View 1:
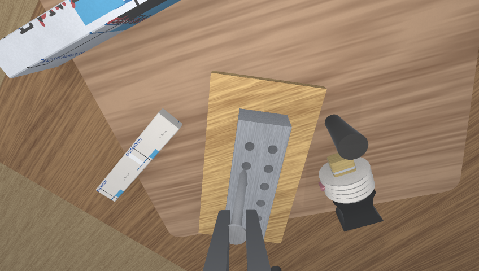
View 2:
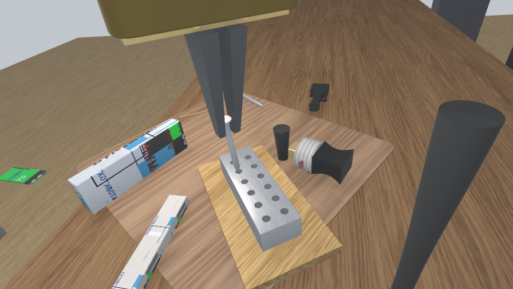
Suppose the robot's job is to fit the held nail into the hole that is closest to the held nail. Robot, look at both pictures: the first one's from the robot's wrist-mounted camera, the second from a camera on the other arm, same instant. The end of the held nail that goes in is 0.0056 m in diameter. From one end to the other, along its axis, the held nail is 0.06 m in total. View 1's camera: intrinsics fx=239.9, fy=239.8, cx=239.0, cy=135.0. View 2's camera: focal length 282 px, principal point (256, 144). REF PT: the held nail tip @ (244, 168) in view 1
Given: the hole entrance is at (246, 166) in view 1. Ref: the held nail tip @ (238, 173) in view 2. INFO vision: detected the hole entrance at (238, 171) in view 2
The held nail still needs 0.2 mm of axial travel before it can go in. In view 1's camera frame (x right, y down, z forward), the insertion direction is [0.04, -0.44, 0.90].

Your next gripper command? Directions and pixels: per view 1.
Tilt the held nail's rear end 3.3° right, pivoting on its tip. Move the held nail 1 mm right and 2 mm closer to the camera. Then slide it straight in.
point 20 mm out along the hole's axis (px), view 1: (245, 183)
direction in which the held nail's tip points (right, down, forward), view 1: [0.10, -0.41, 0.91]
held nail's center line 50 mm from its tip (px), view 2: (226, 129)
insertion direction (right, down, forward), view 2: [0.10, 0.81, 0.58]
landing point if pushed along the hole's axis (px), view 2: (238, 173)
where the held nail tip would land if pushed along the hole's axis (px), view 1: (244, 168)
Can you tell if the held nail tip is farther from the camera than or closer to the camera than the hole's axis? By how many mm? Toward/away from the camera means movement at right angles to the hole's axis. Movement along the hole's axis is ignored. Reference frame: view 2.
closer, 3 mm
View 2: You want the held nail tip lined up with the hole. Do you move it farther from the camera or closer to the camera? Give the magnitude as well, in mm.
farther, 3 mm
